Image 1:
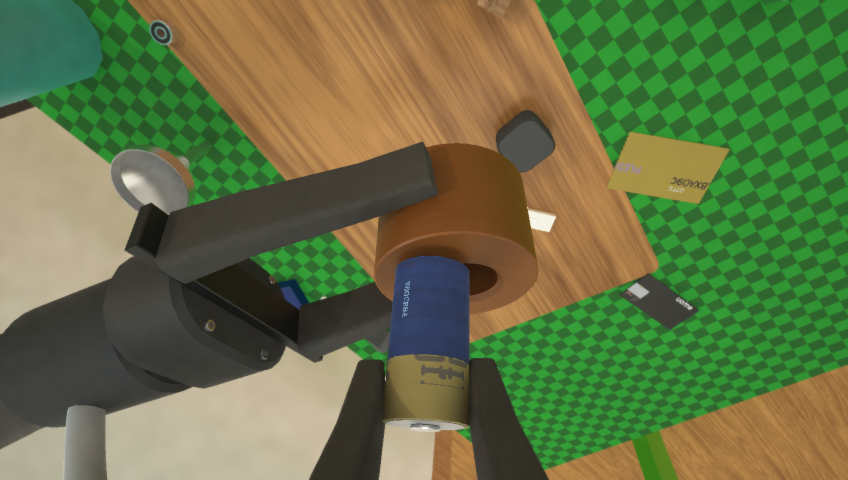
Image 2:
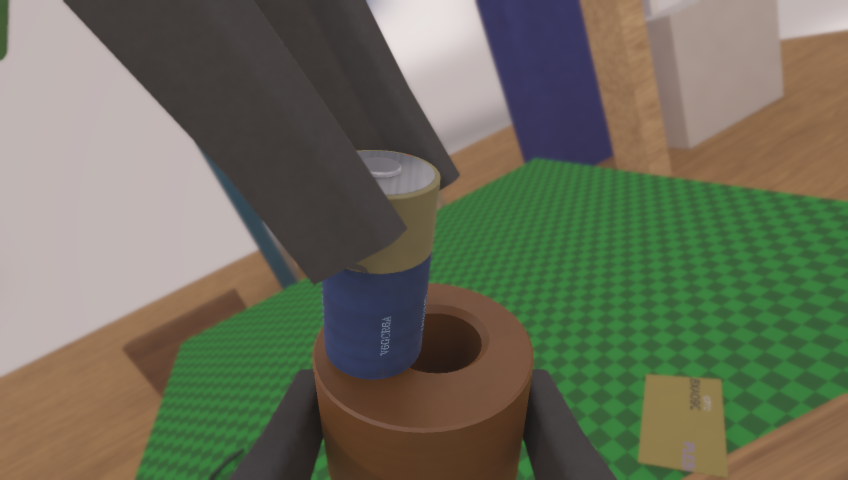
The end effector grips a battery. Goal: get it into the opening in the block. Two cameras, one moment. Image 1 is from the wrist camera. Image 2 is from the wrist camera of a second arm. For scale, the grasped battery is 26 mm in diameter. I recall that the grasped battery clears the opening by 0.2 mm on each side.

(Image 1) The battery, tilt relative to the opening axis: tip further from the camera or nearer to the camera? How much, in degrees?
6° nearer

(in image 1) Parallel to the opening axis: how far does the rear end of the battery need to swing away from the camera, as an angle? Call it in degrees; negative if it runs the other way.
-6

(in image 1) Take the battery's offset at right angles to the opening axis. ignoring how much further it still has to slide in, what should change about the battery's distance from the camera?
make it farther

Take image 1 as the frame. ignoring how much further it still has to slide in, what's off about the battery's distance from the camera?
it's too close

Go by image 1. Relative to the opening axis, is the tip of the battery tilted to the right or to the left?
right
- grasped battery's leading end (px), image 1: (432, 271)
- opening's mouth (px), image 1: (463, 284)
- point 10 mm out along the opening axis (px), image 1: (464, 308)
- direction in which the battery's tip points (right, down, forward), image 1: [0.05, -0.87, 0.49]
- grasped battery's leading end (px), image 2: (373, 342)
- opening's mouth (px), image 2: (435, 335)
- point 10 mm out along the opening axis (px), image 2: (436, 306)
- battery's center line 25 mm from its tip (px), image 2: (376, 266)
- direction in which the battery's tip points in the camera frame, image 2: [-0.08, 0.85, 0.51]
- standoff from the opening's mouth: 2.7 mm
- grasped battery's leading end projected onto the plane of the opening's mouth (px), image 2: (374, 349)
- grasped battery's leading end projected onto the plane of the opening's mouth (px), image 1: (432, 265)
